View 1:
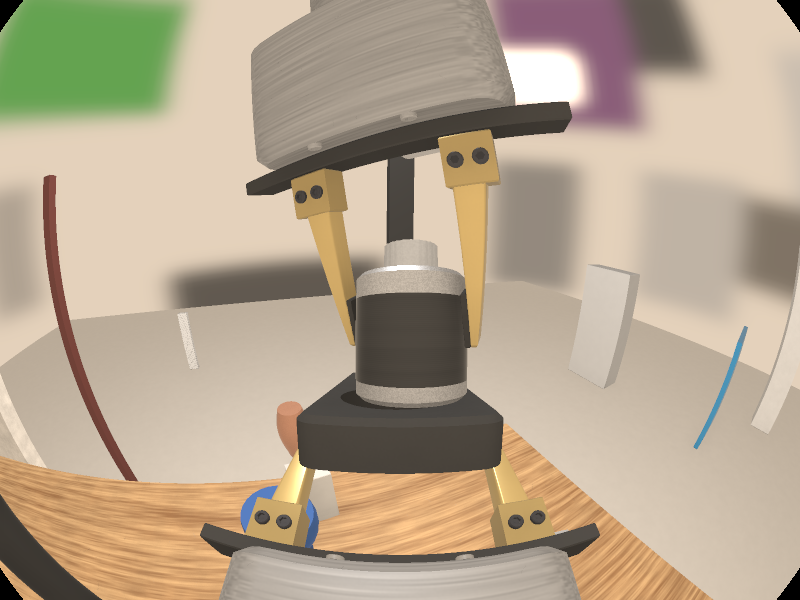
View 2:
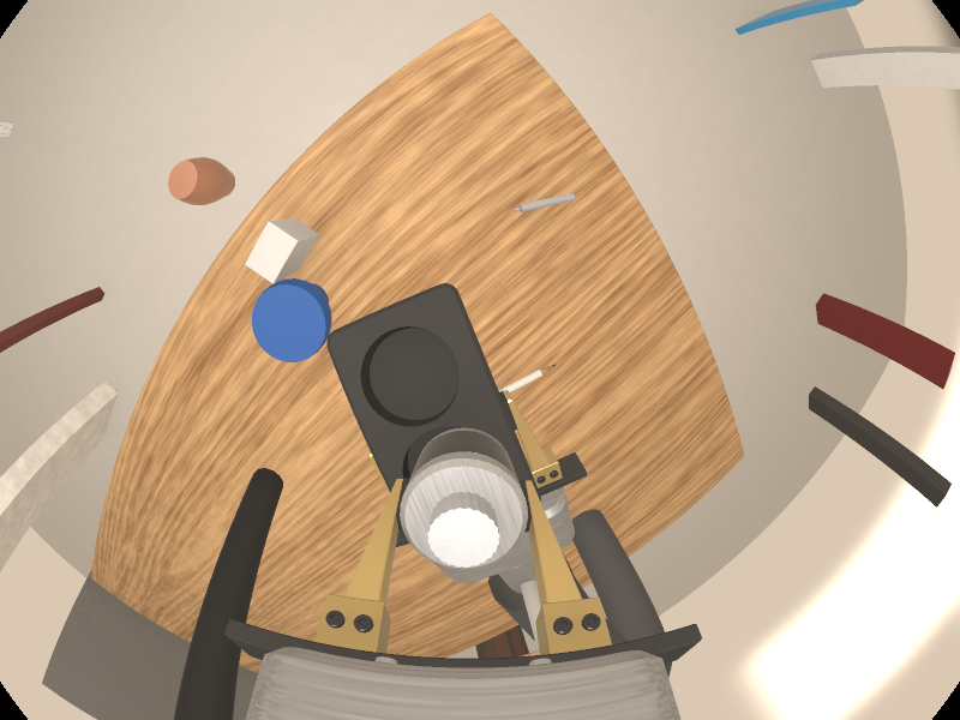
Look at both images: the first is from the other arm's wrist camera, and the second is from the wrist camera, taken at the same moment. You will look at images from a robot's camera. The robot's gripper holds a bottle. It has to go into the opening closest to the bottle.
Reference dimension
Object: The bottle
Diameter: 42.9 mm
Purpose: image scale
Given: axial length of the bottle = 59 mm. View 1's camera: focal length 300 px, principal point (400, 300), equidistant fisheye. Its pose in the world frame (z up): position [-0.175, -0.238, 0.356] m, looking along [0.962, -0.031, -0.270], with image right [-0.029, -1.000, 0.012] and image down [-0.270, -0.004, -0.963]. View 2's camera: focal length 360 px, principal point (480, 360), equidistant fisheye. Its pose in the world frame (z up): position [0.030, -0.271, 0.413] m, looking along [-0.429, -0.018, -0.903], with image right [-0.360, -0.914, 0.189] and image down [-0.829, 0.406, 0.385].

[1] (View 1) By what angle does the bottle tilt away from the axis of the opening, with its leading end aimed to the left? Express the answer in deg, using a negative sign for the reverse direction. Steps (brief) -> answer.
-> Leading end at (411, 396)
50 mm back along its center line: (411, 269)
If it were straight, that would be at (411, 269)
The difference has a component of 0.0 px to the left
At about 2.52 px/mm, that's 0.0 / 2.52 = 0.0 mm
Its back end leans asin(0.0 / 50) = 0° that way
Answer: 0
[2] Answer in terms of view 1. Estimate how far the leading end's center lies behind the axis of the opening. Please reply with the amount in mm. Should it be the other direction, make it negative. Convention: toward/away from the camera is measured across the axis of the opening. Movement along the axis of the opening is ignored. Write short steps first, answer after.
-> View 1: leading end at (411, 396), opening at (396, 396)
View 2: leading end at (464, 472), opening at (450, 472)
Let g be the gap along the axis, d the offset away from view 1's camera, and s the offset to the right in view 1
s ≈ 5.9 mm
In view 1 it looks 0.0 mm out along the axis: 0.98 g + 0.2 d = 0.0
In view 2 it looks -0.9 mm out along the axis: 0.35 g - 0.82 d - 0.45 s = -0.9
Solving: g = 0.4 mm, d = -2.0 mm
Answer: -2.0
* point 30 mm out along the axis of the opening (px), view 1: (396, 321)
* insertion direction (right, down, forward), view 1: [0.00, 0.99, -0.12]
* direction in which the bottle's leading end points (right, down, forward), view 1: [0.00, 0.99, -0.12]
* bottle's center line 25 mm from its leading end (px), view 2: (464, 494)
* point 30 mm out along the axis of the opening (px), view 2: (447, 500)
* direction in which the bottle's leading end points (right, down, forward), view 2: [-0.04, -0.04, 1.00]
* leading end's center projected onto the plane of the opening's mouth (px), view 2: (464, 472)
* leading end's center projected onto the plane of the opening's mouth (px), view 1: (411, 397)
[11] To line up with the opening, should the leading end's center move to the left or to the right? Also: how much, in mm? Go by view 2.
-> 6.1 mm left
